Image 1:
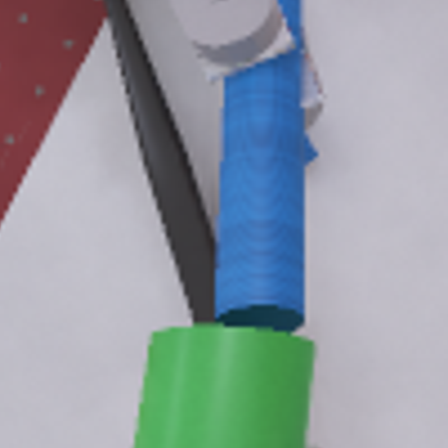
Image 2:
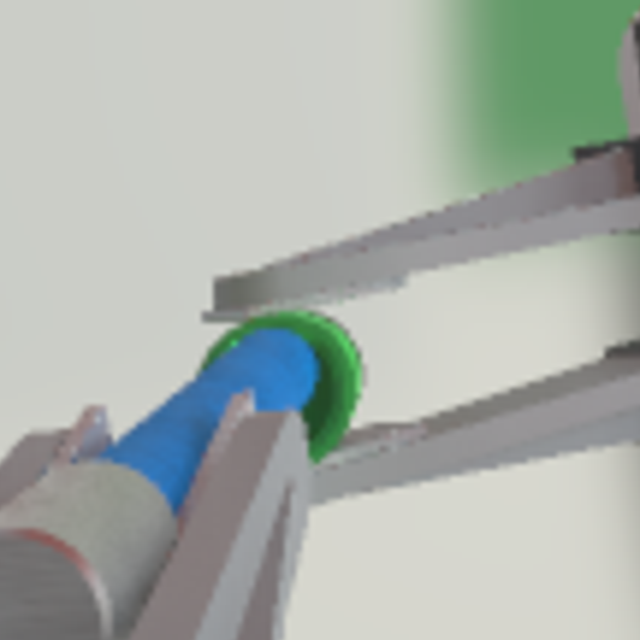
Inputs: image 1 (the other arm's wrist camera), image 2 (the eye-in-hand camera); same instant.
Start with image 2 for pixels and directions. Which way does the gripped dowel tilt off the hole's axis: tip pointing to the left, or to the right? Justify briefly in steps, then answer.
Tip at [271, 372]
50 mm back along its center line: [129, 512]
If it were straight, that would be at [214, 409]
The difference has a component of 80.8 px to the left
At about 12.1 px/mm, that's 80.8 / 12.1 = 6.7 mm
Its rear end leans asin(6.7 / 50) = 8° that way, so its tip points to the right
Answer: right
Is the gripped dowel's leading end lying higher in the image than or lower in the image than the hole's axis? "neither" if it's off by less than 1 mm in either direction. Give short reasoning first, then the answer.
Tip at [271, 372], hole at [275, 395]
Gap along the axis ≈ 2.5 mm
Pushed straight in, it lands at [273, 371]
Its miss has a component of 24.2 px toward the top of the picture
Scale that way ≈ 8.32 px/mm
Offset = 24.2 / 8.32 = 2.9 mm
Answer: higher
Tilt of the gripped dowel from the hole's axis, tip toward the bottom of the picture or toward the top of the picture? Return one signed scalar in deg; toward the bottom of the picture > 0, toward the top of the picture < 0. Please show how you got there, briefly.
Tip at [271, 372]
50 mm back along its center line: [129, 512]
If it were straight, that would be at [214, 409]
The difference has a component of 102.9 px toward the bottom of the picture
At about 12.19 px/mm, that's 102.9 / 12.19 = 8.4 mm
Its rear end leans asin(8.4 / 50) = 10° that way, so its tip points toward the top of the picture
Answer: -10
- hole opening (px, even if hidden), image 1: [235, 342]
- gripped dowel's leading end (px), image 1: [260, 322]
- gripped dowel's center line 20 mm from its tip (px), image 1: [262, 186]
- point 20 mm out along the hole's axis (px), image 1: [253, 192]
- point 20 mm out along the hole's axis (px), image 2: [257, 410]
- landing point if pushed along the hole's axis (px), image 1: [257, 341]
